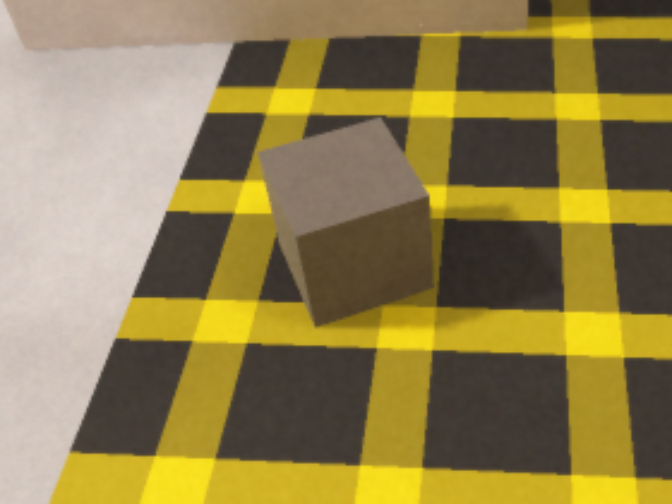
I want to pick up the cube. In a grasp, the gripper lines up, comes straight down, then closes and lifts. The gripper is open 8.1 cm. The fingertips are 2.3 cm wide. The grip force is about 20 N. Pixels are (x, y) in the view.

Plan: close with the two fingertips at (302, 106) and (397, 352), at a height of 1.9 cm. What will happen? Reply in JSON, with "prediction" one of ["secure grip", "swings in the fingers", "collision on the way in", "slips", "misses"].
{"prediction": "secure grip"}
